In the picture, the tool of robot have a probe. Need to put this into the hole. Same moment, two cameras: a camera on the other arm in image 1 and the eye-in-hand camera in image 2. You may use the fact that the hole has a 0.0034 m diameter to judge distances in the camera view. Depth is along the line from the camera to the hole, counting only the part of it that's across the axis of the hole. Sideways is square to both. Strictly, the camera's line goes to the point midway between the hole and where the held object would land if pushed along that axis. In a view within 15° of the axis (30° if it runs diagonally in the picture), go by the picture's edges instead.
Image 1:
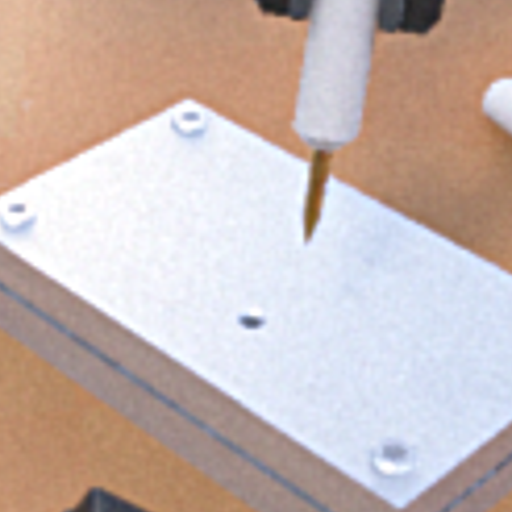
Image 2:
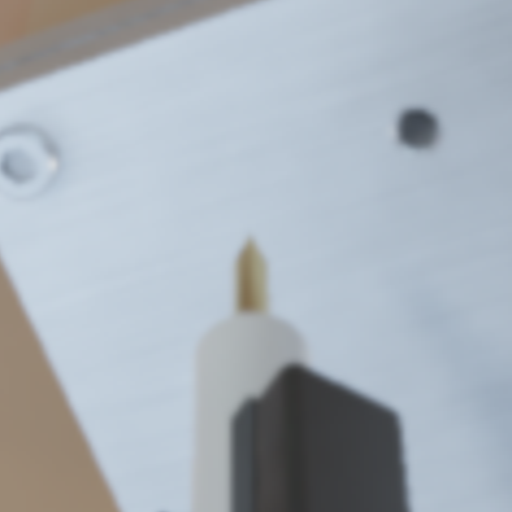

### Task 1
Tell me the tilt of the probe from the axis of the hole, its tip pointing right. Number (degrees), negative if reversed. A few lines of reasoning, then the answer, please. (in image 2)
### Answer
Tip at (250, 236)
10 mm back along its center line: (251, 319)
If it were straight, that would be at (220, 297)
The difference has a component of 37.1 px right
At about 15.11 px/mm, that's 37.1 / 15.11 = 2.5 mm
Its tail end leans asin(2.5 / 10) = 14° that way, so its tip points left
So: -14

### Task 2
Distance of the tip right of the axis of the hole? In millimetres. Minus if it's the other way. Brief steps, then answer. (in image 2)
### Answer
Tip at (250, 236), hole at (416, 131)
Gap along the axis ≈ 18.5 mm
Pushed straight in, it lands at (296, 140)
Its miss has a component of 106.3 px left
Scale that way ≈ 13.11 px/mm
Offset = 106.3 / 13.11 = 8.1 mm
So: -8.1

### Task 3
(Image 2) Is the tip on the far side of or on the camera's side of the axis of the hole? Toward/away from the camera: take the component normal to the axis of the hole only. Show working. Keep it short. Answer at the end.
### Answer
Image 2: tip at (250, 236), hole at (416, 131)
Image 1: tip at (306, 245), hole at (251, 319)
Let g be the gap along the axis, d the offset away from image 2's camera, and s the offset to the right in image 2
s ≈ -8.1 mm
In image 2 it looks 10.9 mm out along the axis: 0.38 g + 0.92 d + 0.05 s = 10.9
In image 1 it looks 9.7 mm out along the axis: 0.78 g + 0.09 d + 0.62 s = 9.7
Solving: g = 18.3 mm, d = 4.7 mm
So: Far side

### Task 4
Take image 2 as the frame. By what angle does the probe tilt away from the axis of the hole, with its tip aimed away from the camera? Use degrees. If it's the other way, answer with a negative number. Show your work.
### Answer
Tip at (250, 236)
10 mm back along its center line: (251, 319)
If it were straight, that would be at (220, 297)
The difference has a component of 9.8 px away from the camera
At about 13.45 px/mm, that's 9.8 / 13.45 = 0.7 mm
Its tail end leans asin(0.7 / 10) = 4° that way, so its tip points towards the camera
So: -4
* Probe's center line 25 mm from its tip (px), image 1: (339, 45)
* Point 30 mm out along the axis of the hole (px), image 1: (272, 129)
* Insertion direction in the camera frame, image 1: [-0.01, 0.73, 0.68]
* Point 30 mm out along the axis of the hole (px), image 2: (355, 298)
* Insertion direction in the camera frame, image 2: [0.18, -0.40, 0.90]
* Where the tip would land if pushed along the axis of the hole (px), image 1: (291, 358)

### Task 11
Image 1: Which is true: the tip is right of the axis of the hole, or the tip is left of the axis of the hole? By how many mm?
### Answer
Right, 5.9 mm

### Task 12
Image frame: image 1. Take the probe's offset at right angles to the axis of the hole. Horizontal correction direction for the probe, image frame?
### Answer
left
